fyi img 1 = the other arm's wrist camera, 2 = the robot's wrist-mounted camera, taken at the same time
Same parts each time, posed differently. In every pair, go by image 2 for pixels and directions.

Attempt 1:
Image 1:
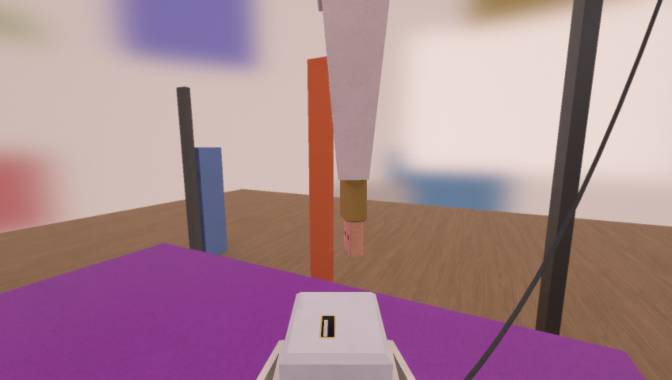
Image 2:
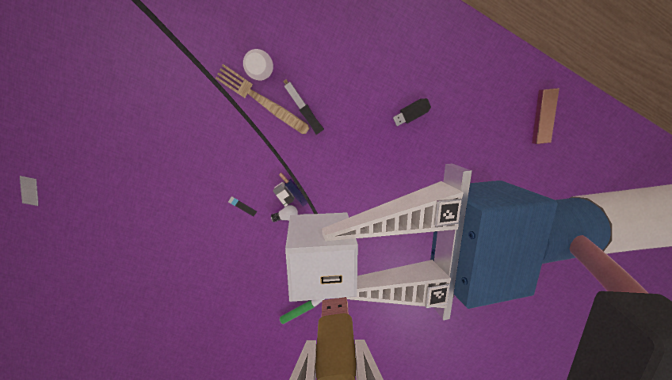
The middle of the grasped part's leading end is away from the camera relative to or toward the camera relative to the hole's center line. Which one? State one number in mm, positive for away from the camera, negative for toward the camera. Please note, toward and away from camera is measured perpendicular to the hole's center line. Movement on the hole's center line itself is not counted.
-9.2
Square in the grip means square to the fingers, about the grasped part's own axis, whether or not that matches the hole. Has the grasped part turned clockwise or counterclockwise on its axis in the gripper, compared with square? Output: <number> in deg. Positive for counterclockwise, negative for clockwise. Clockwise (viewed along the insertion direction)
+9
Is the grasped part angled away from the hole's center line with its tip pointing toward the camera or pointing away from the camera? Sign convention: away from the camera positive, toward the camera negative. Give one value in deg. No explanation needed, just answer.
0
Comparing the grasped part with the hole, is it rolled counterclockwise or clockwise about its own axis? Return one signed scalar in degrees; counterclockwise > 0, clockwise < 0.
+9
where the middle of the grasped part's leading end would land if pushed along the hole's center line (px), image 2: [330, 266]

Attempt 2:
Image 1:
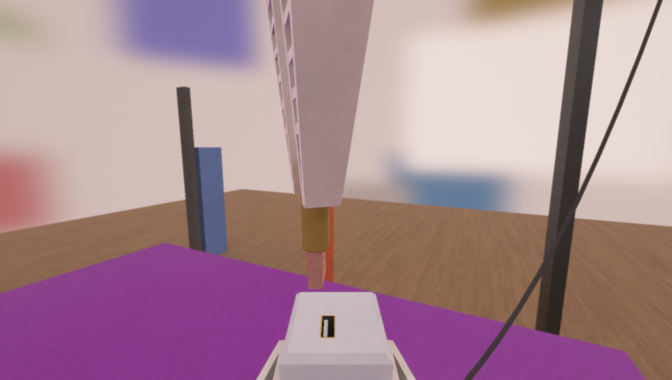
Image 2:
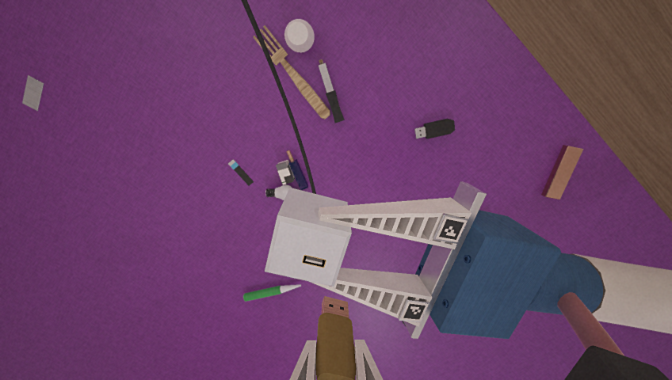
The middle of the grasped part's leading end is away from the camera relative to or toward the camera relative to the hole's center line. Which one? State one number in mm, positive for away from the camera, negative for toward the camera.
+5.6
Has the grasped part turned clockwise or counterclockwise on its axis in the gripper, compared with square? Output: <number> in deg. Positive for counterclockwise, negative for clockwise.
-18
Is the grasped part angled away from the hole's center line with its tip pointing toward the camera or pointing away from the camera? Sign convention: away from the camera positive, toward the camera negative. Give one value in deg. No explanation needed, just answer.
0
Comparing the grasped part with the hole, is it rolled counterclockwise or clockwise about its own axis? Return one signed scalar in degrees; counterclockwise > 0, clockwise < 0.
-2
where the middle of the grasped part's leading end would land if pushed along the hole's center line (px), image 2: [334, 270]

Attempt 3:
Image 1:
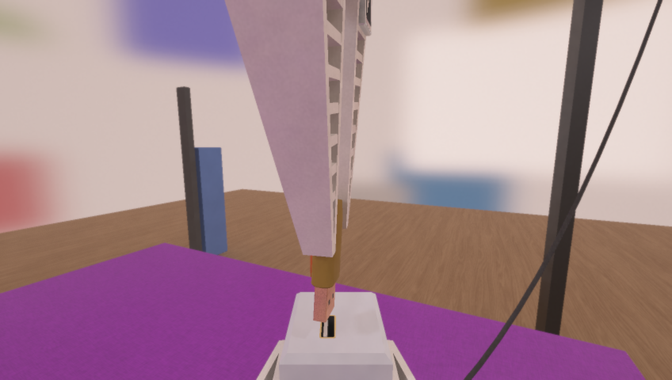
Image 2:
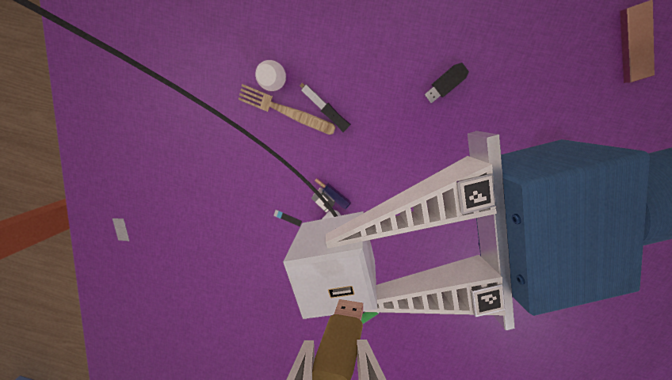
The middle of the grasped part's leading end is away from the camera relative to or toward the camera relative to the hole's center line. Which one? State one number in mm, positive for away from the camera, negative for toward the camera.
-0.6
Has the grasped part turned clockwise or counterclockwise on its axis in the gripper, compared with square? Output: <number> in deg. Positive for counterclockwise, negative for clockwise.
0
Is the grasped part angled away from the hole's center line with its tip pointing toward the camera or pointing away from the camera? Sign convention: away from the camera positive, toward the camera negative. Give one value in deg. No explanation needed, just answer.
+1
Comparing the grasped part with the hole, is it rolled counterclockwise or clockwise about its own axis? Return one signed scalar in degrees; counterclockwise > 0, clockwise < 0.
-14
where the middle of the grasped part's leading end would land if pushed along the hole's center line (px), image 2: [351, 292]

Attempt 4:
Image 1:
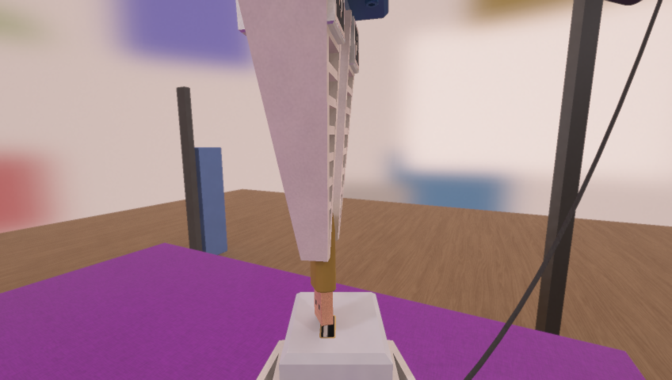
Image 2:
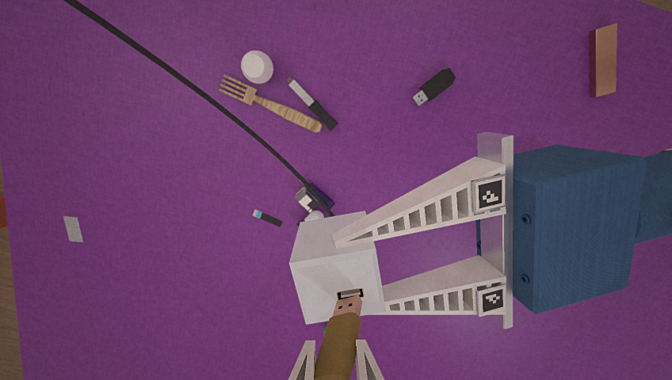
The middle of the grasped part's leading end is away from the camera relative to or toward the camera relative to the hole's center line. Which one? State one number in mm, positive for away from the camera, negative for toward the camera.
+1.8
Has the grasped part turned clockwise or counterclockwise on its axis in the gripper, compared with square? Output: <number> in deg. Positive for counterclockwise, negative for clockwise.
+27
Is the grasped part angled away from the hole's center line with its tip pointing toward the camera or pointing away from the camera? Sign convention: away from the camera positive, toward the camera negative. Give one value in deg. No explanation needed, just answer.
-3
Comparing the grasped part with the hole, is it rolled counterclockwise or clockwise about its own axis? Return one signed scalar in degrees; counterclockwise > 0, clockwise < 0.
+17
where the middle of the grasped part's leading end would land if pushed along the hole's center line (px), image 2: [349, 297]

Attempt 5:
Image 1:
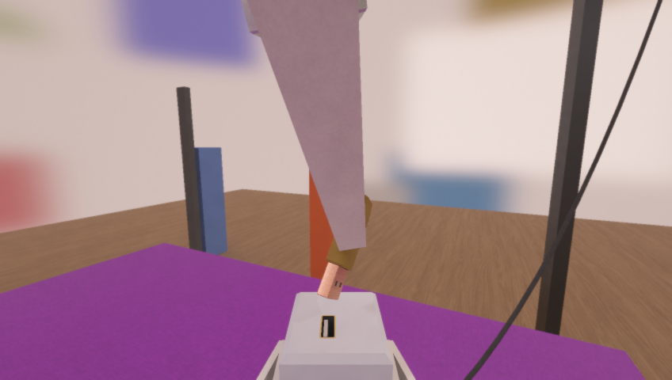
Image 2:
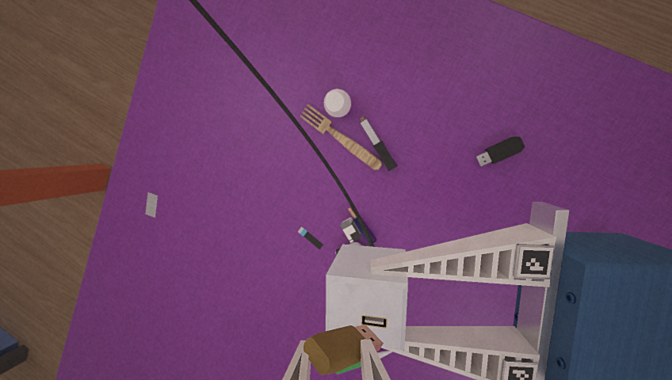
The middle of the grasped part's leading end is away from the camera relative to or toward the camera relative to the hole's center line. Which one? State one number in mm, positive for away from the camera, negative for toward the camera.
0.0
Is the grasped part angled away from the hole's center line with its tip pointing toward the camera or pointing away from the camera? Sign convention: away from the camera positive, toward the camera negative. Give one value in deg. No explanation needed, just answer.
+20
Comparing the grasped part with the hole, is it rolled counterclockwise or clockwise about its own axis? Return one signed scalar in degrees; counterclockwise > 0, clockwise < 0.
-25
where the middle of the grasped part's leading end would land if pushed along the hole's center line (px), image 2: [374, 321]
